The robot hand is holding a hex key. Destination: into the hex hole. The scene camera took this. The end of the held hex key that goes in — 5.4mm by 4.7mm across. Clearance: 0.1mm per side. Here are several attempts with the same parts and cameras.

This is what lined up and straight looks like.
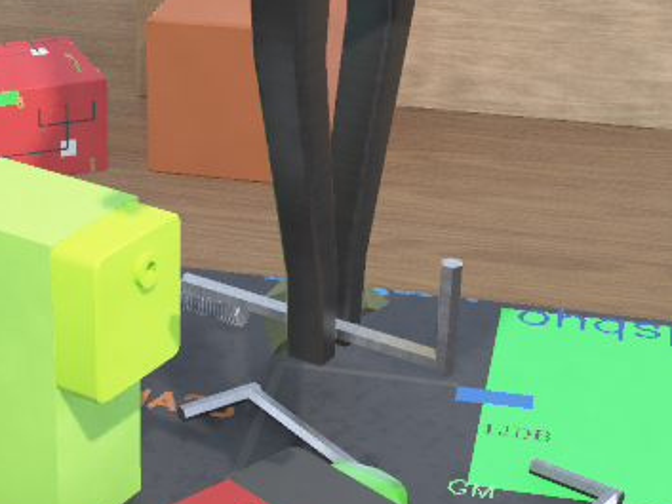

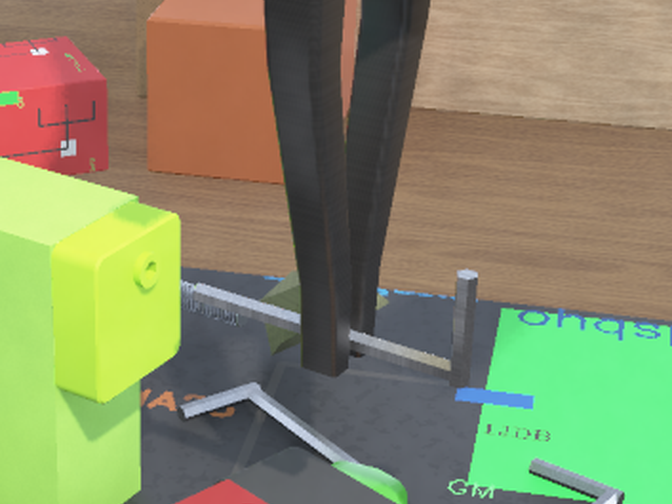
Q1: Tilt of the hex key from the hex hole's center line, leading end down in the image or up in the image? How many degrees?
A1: 0°
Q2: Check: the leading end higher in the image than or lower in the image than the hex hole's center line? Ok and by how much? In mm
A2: lower, 1.6 mm
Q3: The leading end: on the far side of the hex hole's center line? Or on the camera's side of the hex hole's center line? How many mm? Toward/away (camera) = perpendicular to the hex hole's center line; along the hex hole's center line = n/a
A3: camera's side, 1.1 mm
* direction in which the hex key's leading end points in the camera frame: [-0.81, -0.25, 0.53]

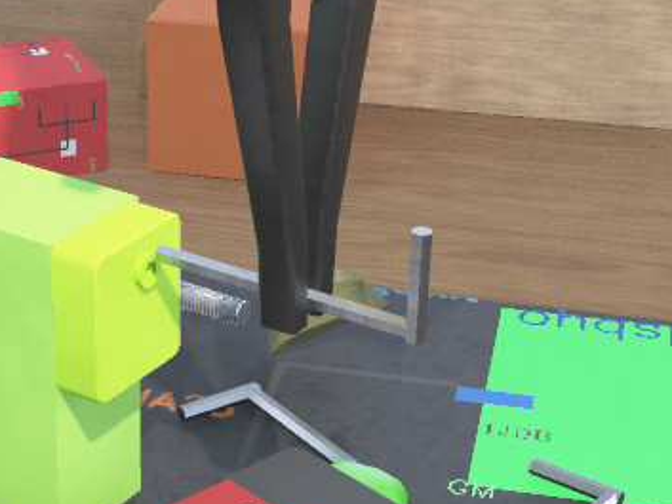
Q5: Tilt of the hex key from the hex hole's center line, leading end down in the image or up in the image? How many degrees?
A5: 0°
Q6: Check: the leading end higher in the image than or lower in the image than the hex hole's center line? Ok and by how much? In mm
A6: higher, 5.2 mm
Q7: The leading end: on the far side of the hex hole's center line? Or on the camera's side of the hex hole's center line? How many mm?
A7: camera's side, 3.3 mm
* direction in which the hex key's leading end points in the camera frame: [-0.81, -0.25, 0.53]

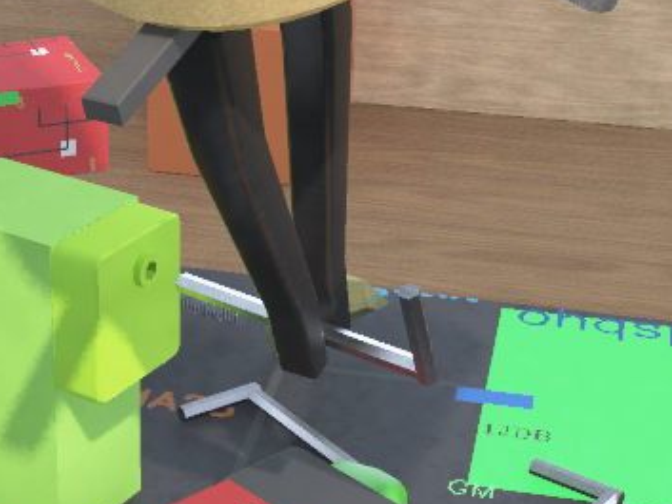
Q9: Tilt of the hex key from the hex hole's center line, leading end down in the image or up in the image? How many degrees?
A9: up, 2°
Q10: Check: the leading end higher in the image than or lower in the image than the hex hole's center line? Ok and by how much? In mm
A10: lower, 0.5 mm
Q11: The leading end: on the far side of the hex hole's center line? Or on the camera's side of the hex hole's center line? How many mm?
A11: camera's side, 1.5 mm
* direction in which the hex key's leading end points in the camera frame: [-0.76, -0.28, 0.59]

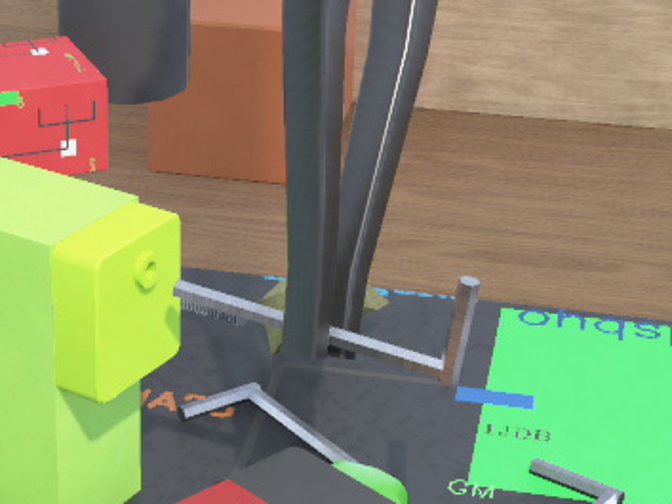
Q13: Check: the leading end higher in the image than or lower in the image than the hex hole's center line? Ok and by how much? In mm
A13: lower, 2.4 mm
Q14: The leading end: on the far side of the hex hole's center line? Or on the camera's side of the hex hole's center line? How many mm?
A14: far side, 4.9 mm
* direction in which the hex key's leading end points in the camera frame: [-0.91, -0.28, 0.31]
